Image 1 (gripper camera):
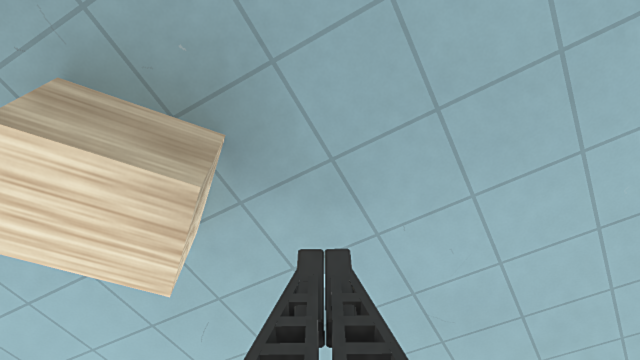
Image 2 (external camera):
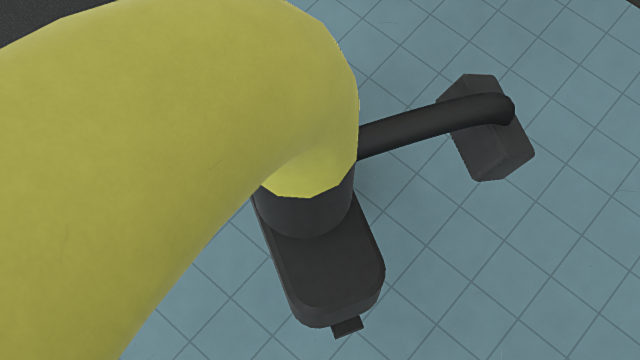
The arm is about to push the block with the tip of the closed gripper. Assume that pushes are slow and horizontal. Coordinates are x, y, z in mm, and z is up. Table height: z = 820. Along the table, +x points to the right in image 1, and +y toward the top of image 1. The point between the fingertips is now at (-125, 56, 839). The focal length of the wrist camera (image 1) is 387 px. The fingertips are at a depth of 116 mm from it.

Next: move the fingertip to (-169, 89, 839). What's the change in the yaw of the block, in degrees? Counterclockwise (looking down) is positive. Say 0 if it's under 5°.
31

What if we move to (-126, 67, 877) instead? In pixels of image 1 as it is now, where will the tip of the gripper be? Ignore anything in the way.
(319, 357)

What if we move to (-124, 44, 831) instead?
(324, 272)

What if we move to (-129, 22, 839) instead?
(310, 334)
